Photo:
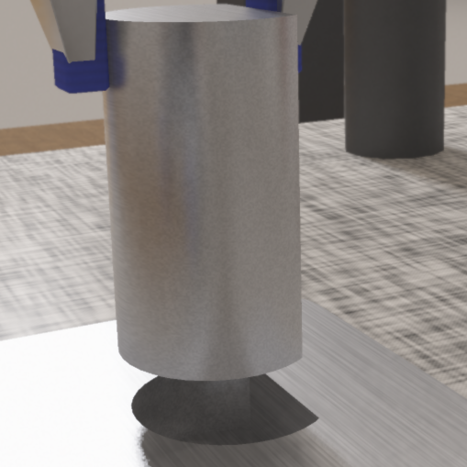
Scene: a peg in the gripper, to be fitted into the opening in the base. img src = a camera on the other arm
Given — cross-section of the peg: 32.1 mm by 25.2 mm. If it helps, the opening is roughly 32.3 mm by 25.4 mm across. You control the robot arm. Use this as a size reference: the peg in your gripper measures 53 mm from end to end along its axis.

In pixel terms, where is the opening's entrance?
[230, 398]
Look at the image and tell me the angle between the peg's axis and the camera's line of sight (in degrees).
68
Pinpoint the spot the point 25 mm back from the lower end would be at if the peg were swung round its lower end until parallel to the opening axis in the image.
[210, 192]
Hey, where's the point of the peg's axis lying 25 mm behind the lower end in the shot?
[210, 192]
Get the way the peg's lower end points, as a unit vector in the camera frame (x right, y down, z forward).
[0.02, 0.97, 0.24]
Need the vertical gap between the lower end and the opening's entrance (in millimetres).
8.6
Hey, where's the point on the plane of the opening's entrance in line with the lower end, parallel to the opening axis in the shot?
[217, 389]
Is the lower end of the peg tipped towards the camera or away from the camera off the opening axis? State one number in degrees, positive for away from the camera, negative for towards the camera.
0
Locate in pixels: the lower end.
[216, 340]
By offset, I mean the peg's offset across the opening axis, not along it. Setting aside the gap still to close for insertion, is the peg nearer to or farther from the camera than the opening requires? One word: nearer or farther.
farther
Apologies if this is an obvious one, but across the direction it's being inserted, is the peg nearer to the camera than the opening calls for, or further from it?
further
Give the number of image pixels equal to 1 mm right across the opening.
6.2
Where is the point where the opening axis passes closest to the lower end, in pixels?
[229, 349]
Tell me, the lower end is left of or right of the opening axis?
left
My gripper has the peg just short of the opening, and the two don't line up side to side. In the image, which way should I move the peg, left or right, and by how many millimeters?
Right, 2.1 mm
